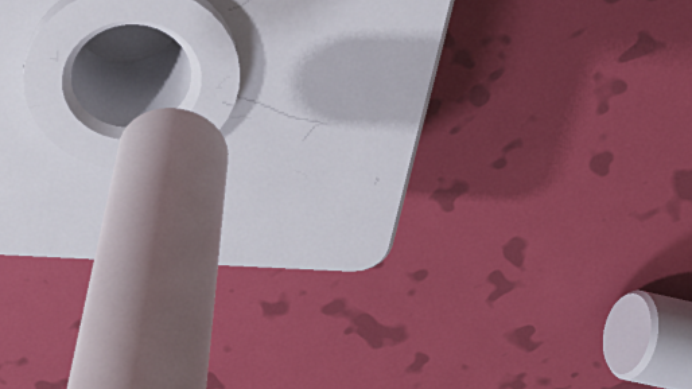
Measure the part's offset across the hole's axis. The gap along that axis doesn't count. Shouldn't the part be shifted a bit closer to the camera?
Yes
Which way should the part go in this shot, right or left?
It should go left.
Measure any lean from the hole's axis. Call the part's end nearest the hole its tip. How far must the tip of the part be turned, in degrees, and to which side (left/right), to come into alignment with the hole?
9 degrees, left
